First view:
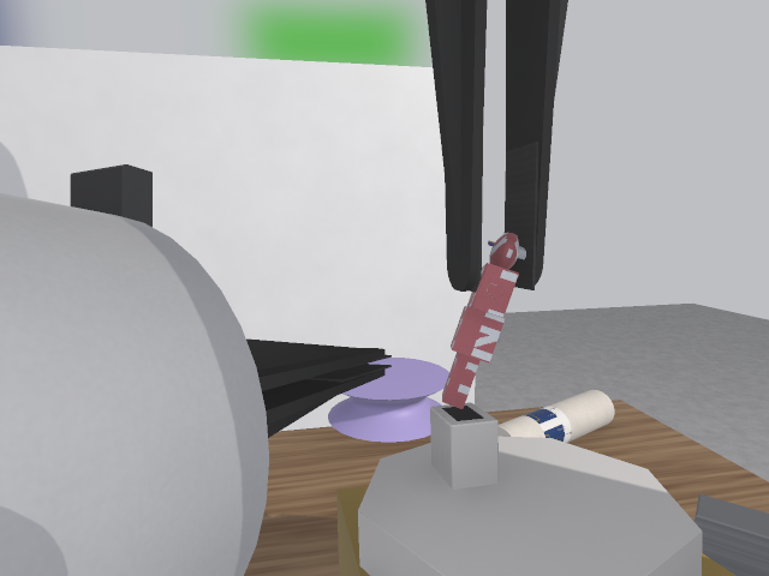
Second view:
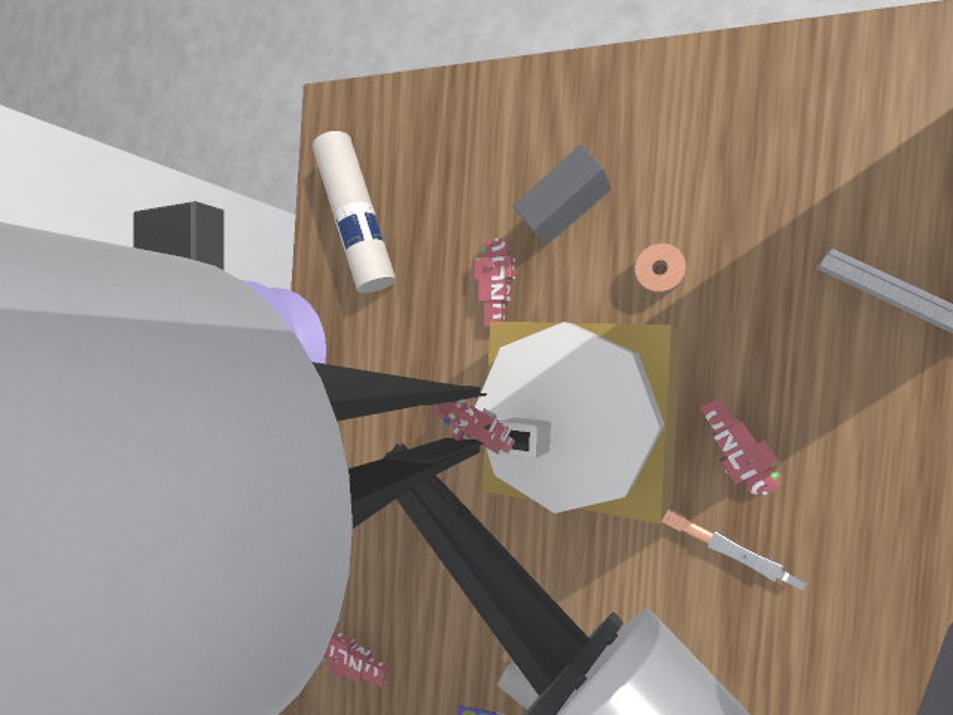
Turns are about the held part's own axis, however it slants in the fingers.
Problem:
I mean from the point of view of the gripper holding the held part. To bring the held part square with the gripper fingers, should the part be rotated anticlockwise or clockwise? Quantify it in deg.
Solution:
23° anticlockwise
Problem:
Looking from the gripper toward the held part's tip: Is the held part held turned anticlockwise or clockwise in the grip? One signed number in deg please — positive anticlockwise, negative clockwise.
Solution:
-23
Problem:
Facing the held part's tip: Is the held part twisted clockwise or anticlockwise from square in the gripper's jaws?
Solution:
anticlockwise
